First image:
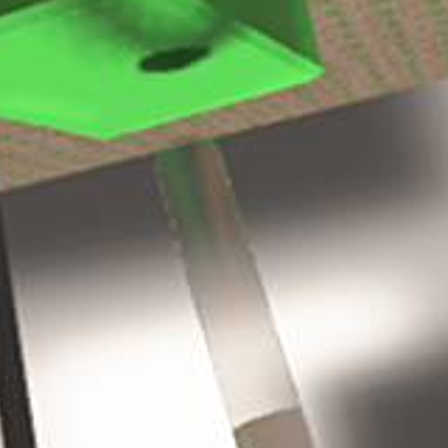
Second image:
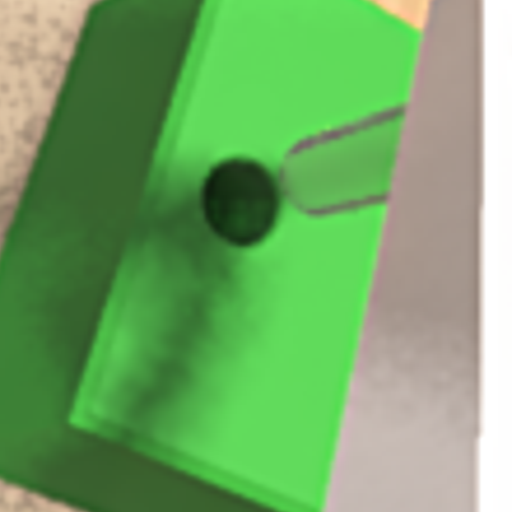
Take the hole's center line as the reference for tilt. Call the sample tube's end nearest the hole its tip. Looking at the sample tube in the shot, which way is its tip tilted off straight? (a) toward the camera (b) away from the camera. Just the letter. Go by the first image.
b
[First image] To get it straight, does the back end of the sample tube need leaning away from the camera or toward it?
Away from the camera
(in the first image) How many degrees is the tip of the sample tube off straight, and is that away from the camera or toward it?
15°, away from the camera
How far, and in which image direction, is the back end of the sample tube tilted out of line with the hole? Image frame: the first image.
5° to the right
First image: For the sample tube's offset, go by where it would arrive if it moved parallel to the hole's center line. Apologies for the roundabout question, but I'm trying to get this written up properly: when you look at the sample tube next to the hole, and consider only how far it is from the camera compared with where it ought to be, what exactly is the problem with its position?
It's too far from the camera
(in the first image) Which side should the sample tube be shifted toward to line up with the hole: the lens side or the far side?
the lens side
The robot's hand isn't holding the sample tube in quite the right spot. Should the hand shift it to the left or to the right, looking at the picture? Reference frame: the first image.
It should shift it to the right.
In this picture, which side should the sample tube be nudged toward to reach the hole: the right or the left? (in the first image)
It should be nudged toward the right.
